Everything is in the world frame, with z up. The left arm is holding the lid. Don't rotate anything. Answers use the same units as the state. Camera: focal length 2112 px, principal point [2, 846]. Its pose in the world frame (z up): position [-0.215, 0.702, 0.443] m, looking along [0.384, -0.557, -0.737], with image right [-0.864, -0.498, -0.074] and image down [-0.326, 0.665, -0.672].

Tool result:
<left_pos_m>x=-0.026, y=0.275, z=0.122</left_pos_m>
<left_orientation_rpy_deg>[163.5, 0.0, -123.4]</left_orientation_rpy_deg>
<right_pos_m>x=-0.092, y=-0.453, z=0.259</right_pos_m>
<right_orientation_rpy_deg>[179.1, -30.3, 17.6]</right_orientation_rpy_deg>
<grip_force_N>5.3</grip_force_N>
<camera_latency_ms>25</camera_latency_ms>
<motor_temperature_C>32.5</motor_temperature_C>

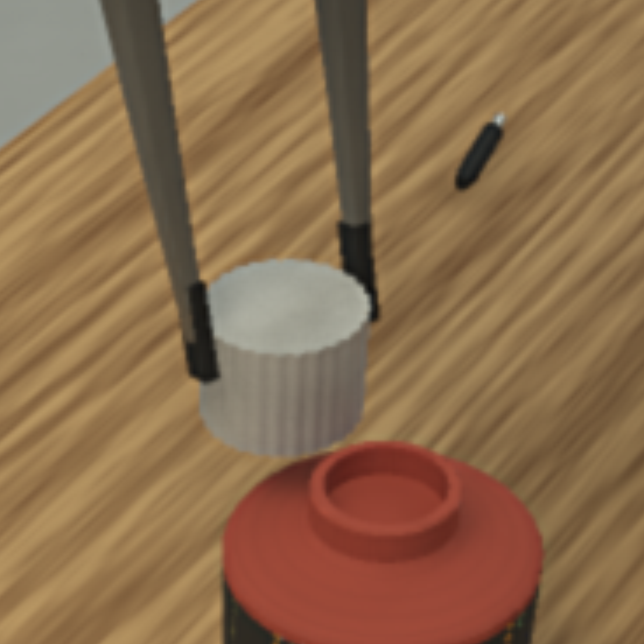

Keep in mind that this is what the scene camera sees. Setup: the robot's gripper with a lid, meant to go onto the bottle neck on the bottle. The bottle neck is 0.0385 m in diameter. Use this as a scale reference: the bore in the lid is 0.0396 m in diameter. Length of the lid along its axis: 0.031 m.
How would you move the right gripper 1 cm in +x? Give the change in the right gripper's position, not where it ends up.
x=0.010, y=0.000, z=0.000
